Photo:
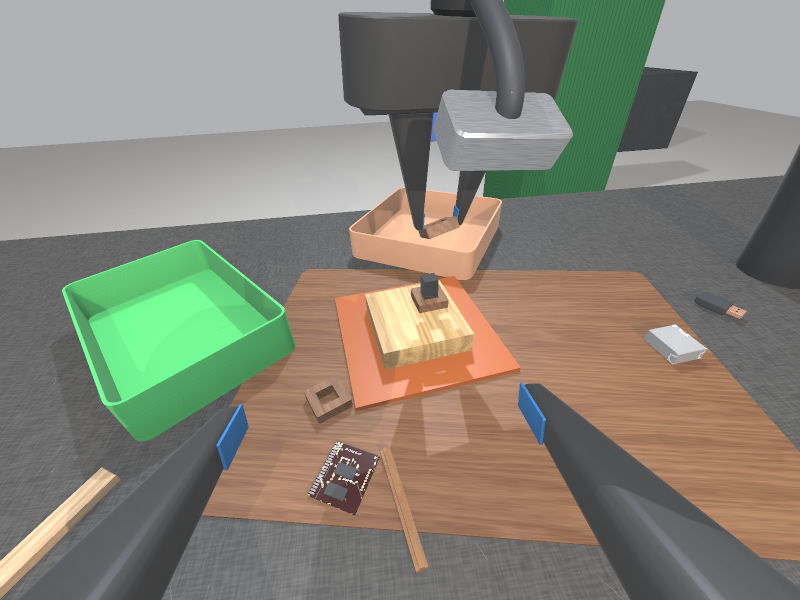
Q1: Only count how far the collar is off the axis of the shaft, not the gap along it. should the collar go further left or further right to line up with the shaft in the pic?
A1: further left
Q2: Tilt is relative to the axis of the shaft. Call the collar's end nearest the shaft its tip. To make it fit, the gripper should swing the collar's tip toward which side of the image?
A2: Left
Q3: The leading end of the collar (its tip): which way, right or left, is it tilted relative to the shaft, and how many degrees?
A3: Right, 20°
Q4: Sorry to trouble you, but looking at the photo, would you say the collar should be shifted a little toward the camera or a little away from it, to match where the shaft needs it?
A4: toward
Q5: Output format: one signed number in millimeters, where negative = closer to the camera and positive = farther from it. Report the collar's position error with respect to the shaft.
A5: 10.5
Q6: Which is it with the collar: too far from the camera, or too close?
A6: Too far from the camera, 10.5 mm.
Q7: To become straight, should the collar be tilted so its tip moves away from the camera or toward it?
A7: It should be tilted so its tip moves away from the camera.
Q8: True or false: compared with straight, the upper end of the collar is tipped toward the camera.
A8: False
